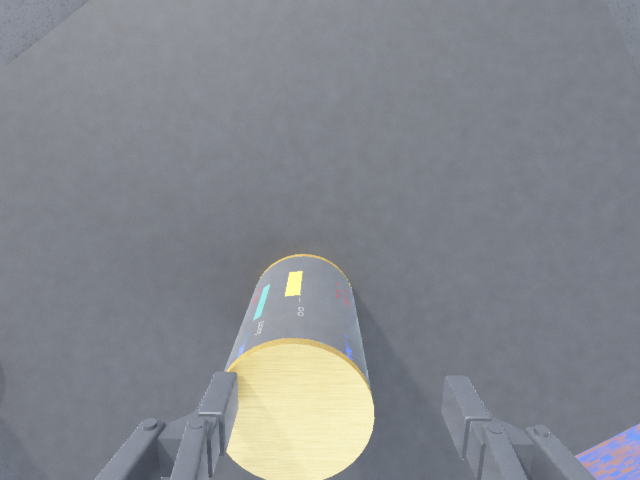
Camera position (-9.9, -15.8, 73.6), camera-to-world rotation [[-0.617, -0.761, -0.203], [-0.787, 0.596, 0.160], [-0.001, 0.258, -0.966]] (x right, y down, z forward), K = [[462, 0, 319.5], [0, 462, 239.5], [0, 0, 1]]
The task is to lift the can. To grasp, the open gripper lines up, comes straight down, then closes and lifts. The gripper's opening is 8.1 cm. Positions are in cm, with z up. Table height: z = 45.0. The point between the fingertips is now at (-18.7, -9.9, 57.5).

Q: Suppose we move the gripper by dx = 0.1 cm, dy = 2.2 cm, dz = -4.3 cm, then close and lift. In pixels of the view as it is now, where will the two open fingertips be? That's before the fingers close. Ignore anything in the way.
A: (217, 363) and (382, 366)

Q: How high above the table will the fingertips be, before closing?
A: 8.2 cm

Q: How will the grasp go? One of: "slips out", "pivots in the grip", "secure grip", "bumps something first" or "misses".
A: secure grip

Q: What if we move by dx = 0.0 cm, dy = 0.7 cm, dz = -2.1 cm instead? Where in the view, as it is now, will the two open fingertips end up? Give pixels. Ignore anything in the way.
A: (234, 372) and (417, 375)

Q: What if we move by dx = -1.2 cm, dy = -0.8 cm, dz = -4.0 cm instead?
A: (280, 351) and (448, 354)

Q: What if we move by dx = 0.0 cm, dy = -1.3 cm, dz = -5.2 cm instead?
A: (276, 316) and (438, 319)

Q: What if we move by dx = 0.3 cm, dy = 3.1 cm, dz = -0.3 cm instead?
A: (178, 423) and (375, 426)

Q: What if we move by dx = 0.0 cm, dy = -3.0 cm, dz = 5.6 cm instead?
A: (287, 451) and (589, 456)

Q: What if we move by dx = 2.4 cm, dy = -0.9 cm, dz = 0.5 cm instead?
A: (211, 339) and (428, 343)

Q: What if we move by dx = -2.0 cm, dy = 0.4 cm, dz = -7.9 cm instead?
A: (279, 338) and (420, 341)

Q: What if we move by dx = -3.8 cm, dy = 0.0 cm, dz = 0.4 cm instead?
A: (297, 461) and (497, 464)
